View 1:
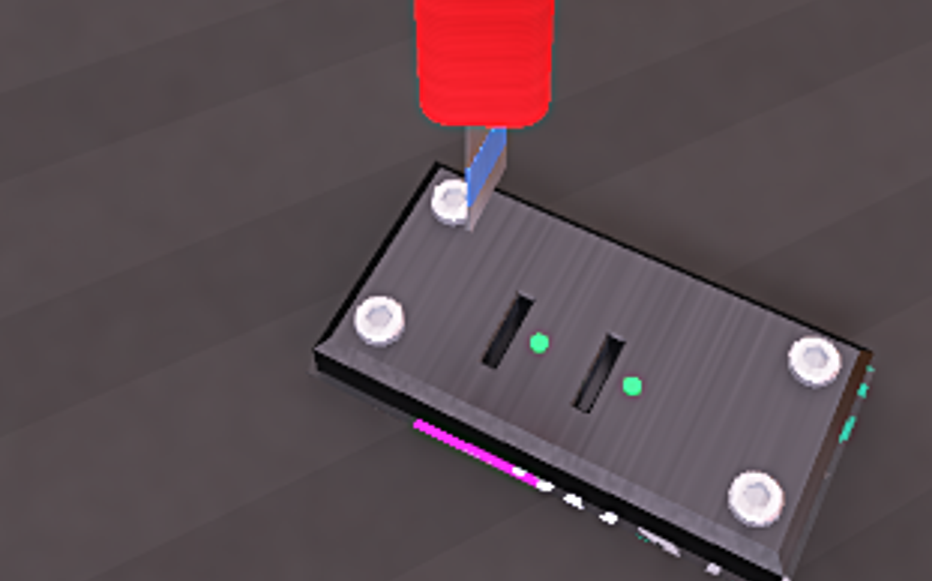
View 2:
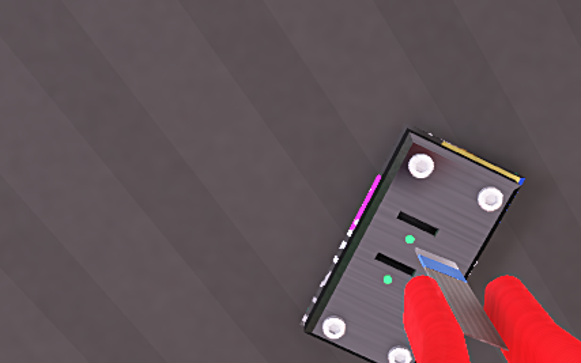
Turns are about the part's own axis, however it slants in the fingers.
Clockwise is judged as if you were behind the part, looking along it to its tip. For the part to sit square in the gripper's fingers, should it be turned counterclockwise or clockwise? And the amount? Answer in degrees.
counterclockwise, 22°
